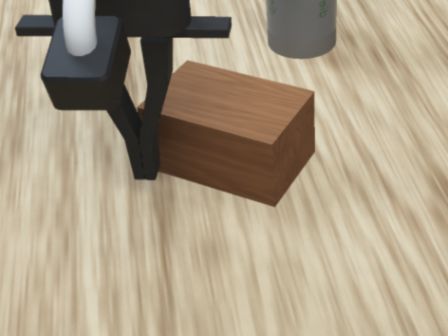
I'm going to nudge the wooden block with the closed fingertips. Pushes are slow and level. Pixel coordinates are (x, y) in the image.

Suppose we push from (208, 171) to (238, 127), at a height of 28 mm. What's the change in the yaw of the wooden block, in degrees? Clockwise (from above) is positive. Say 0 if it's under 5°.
-24
